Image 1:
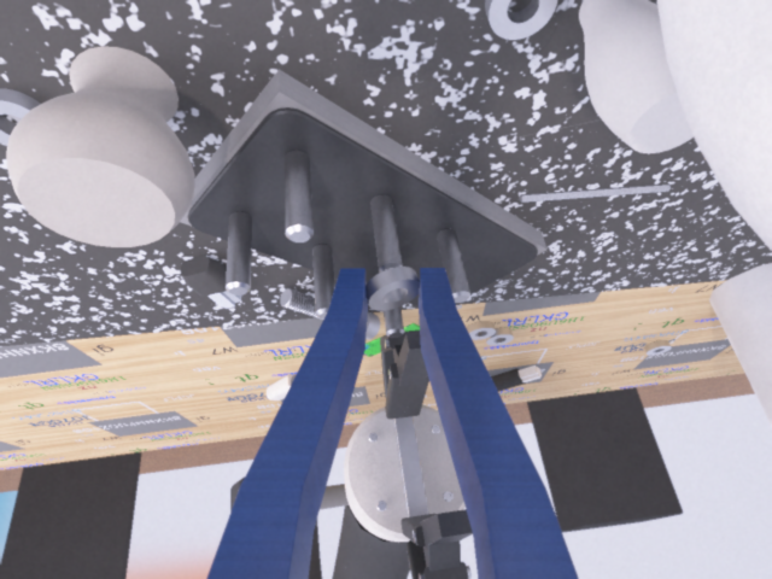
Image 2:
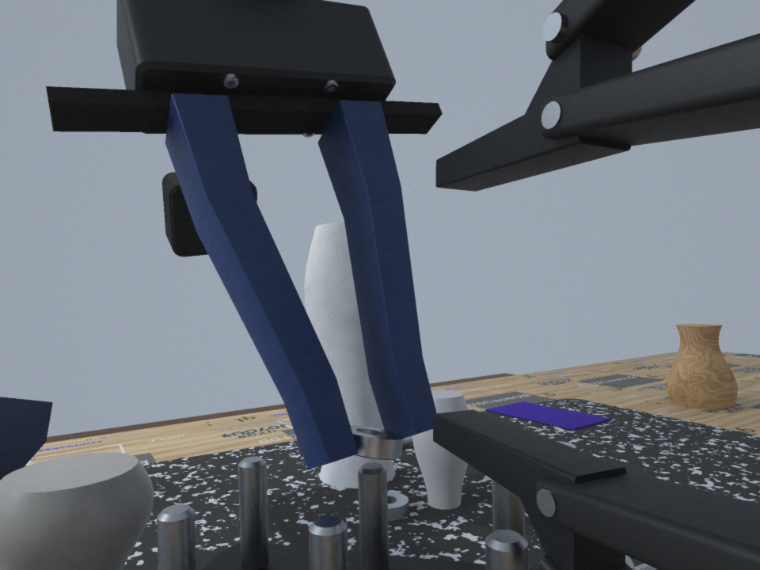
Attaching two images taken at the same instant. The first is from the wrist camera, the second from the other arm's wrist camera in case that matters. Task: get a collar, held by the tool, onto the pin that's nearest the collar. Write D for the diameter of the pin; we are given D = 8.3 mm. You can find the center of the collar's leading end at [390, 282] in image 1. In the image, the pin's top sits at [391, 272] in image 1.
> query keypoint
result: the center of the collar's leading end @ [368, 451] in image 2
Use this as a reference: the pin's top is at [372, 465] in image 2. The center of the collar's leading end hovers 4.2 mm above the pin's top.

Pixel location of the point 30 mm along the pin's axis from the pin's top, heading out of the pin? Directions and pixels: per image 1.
[402, 352]
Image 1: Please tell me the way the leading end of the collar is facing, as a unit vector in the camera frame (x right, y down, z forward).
[-0.32, -0.82, 0.46]
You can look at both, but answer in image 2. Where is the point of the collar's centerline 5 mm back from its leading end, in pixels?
[371, 433]
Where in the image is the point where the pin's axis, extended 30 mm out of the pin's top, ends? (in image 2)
[369, 360]
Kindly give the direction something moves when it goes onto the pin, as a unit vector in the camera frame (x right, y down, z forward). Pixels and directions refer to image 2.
[0.03, 1.00, -0.01]
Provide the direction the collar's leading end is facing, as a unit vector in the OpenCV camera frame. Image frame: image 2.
[-0.16, 0.98, -0.11]
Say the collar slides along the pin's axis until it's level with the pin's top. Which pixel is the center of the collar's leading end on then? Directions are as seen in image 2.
[368, 466]
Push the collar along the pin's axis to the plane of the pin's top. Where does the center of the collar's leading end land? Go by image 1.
[388, 272]
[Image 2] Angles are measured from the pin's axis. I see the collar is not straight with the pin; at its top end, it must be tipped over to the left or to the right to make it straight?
It must be tipped to the left.
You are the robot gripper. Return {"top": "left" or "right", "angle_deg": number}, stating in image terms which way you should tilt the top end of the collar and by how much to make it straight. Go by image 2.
{"top": "left", "angle_deg": 11}
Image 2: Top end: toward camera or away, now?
away
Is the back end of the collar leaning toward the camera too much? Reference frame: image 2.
No
